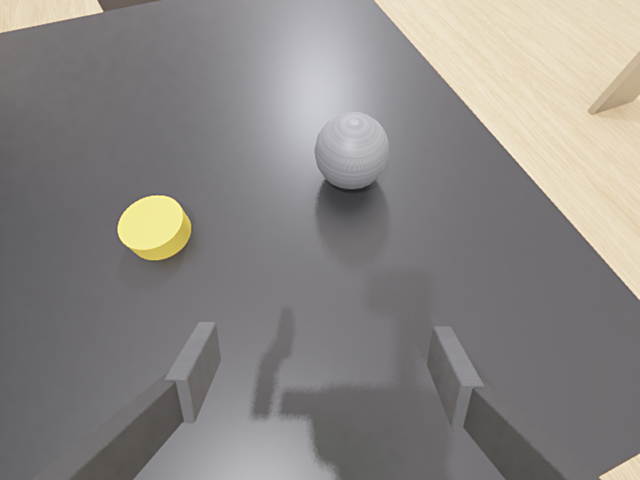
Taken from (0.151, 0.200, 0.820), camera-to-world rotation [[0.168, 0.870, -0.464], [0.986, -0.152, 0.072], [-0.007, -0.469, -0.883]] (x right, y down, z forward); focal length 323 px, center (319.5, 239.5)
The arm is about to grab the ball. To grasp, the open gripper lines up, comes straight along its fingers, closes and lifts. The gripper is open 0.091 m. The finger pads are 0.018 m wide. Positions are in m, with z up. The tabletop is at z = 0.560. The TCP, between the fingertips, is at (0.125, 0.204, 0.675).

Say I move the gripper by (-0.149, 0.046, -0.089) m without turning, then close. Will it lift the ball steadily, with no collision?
No
